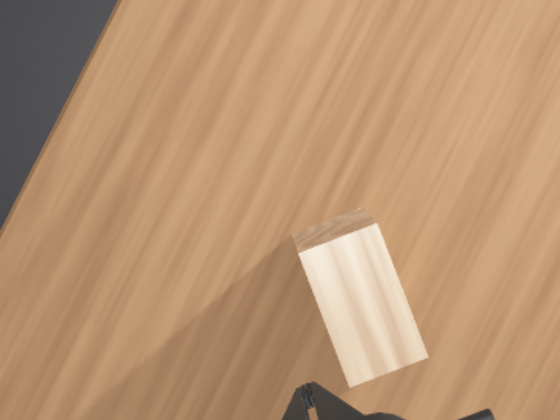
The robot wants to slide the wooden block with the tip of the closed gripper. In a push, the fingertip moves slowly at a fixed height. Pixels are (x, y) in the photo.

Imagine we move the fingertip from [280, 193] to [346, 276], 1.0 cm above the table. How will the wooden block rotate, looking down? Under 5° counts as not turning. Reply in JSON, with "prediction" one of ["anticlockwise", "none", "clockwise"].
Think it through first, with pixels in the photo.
In the photo, it goes mostly down.
The center of mass is at [356, 292]. Projected to the push's height, it's at [352, 284].
The push's line passes through the center of mass.
Pushing down, through the center of mass, slides it with almost no turn.
Answer: {"prediction": "none"}
